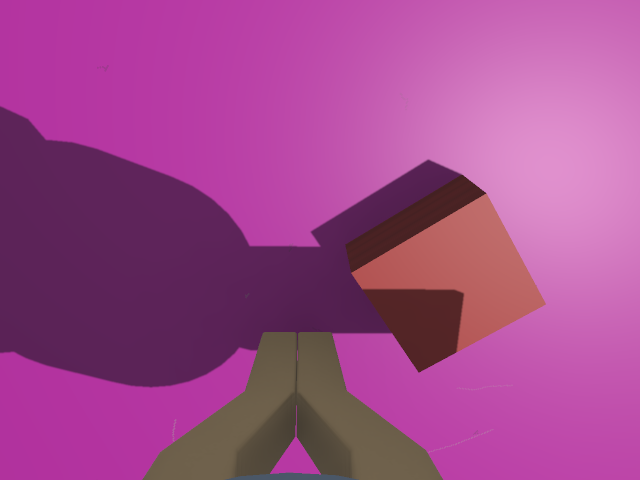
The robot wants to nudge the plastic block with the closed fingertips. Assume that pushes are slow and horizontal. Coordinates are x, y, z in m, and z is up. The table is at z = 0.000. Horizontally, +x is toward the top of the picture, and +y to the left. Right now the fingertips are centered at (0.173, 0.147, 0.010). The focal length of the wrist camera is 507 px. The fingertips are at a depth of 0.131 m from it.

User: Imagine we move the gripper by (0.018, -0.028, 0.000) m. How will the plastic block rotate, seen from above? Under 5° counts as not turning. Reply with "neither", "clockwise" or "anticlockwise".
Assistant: neither

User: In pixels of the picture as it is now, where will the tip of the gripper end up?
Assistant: (409, 290)

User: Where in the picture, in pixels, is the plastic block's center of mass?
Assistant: (440, 272)

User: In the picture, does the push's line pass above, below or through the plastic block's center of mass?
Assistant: Through it
